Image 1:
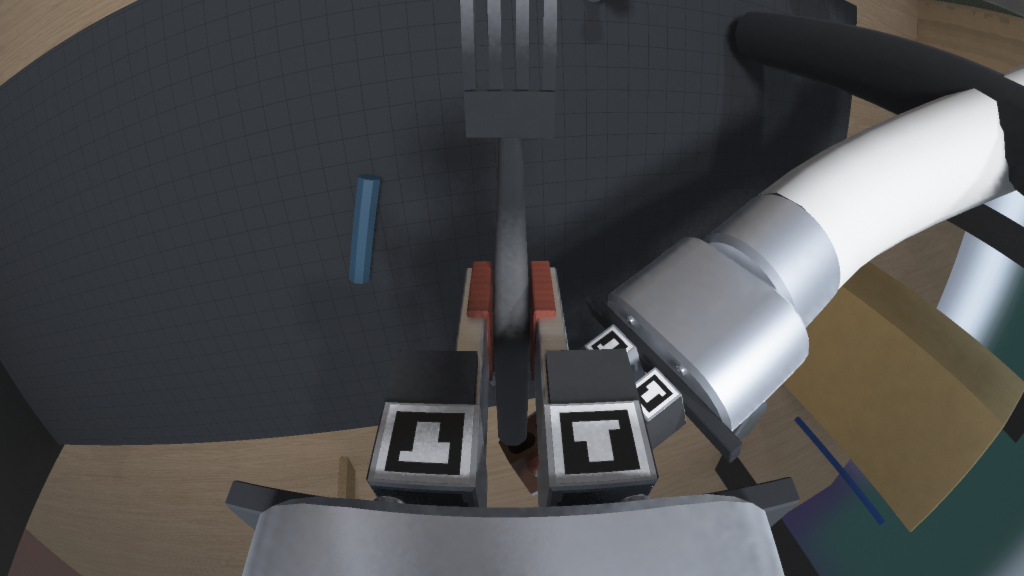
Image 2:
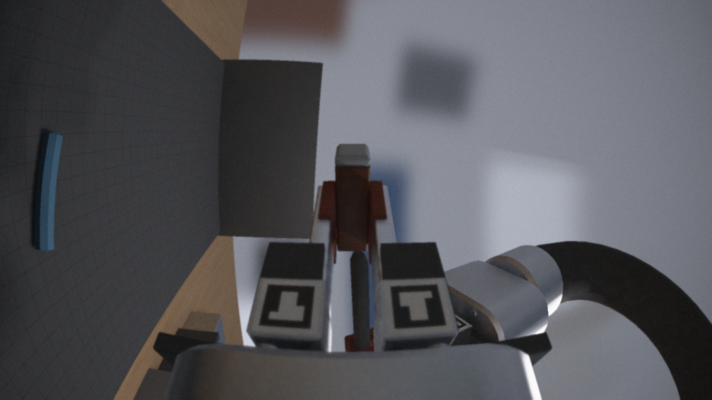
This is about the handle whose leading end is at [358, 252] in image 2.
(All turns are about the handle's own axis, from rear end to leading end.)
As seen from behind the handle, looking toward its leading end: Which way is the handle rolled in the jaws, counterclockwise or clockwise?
Clockwise
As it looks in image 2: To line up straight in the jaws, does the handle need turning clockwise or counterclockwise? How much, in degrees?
Clockwise, 5°
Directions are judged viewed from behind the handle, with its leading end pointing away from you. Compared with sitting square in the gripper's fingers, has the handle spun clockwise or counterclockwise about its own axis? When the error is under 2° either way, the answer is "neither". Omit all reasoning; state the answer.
Clockwise
